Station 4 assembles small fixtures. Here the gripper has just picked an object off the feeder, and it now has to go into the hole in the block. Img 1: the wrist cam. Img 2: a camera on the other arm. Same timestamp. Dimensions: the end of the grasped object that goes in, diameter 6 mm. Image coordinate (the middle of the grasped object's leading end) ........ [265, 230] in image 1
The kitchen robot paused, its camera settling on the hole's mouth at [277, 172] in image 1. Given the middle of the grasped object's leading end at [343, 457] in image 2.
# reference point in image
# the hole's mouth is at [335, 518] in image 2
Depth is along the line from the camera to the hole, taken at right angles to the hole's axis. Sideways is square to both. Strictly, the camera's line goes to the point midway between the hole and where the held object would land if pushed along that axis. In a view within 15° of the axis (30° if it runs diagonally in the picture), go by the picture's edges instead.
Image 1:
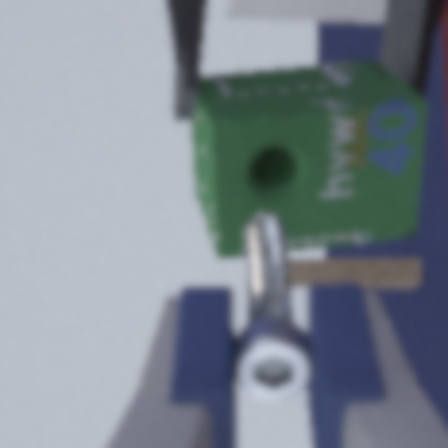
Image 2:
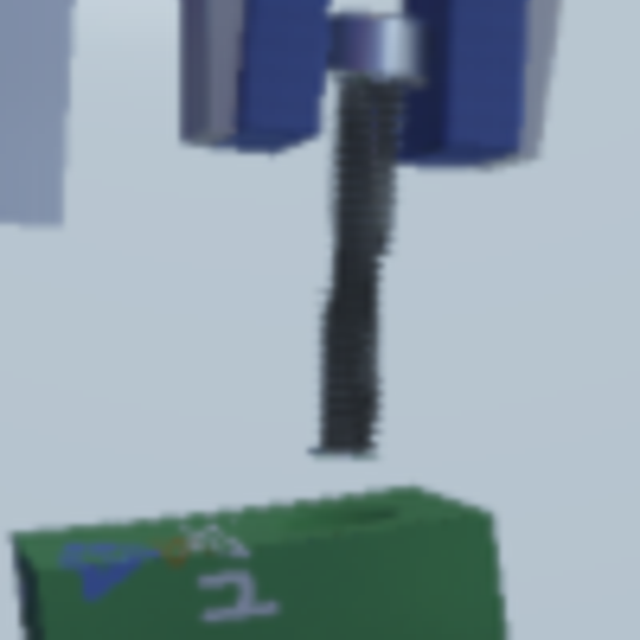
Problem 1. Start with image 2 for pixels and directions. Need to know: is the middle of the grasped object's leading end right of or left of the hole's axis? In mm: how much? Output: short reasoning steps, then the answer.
Leading end at [343, 457], hole at [335, 518]
Gap along the axis ≈ 3.7 mm
Pushed straight in, it lands at [348, 503]
Its miss has a component of 14.5 px right
Scale that way ≈ 13.39 px/mm
Offset = 14.5 / 13.39 = 1.1 mm
=> Right, 1.1 mm
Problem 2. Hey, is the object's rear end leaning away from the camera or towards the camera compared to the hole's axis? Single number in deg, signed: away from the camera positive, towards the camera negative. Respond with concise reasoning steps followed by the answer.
If it were straight, the object would be seen about 84° from end-on
It's seen about 88° from end-on
Its rear end leans 88 - 84 = 4° away from the camera, so its leading end points towards the camera
=> +4
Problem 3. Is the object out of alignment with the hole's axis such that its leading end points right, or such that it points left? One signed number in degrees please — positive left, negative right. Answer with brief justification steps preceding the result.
Leading end at [343, 457]
30 mm back along its center line: [369, 81]
If it were straight, that would be at [300, 80]
The difference has a component of 69.2 px right
At about 12.77 px/mm, that's 69.2 / 12.77 = 5.4 mm
Its rear end leans asin(5.4 / 30) = 10° that way, so its leading end points left
=> +10
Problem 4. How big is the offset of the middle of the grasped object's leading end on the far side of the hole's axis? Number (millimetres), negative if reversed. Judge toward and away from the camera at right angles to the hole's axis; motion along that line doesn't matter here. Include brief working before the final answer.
Image 2: leading end at [343, 457], hole at [335, 518]
Image 1: leading end at [265, 230], hole at [277, 172]
Let g be the gap along the axis, d the offset away from image 2's camera, and s the offset to the right in image 2
s ≈ 1.1 mm
In image 2 it looks 4.8 mm out along the axis: 0.99 g + 0.14 d = 4.8
In image 1 it looks -6.0 mm across the axis (right is positive): -0.65 d - 0.76 s = -6.0
Solving: g = 3.7 mm, d = 7.9 mm
=> +7.9
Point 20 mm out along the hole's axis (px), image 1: [312, 230]
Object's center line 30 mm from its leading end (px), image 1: [272, 347]
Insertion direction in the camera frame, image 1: [-0.16, -0.50, 0.85]
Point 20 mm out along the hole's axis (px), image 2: [305, 256]
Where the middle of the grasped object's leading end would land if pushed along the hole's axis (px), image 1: [260, 219]
